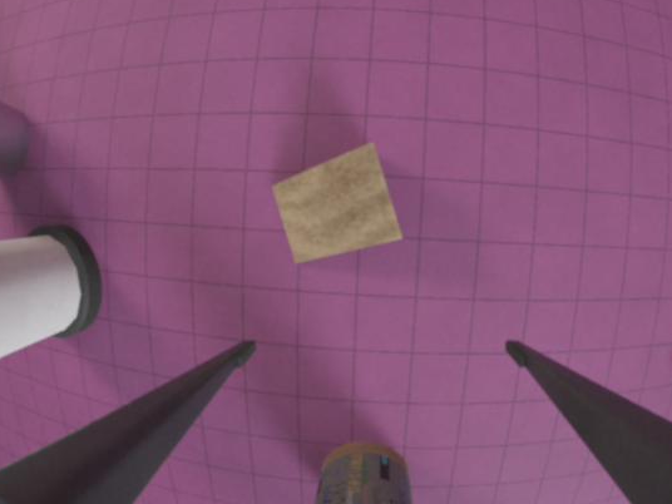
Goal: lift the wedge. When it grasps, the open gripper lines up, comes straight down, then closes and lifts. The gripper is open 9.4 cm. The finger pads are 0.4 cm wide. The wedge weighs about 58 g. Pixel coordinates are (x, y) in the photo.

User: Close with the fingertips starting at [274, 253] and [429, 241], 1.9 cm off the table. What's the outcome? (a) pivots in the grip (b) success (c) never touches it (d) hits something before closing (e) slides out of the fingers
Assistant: e
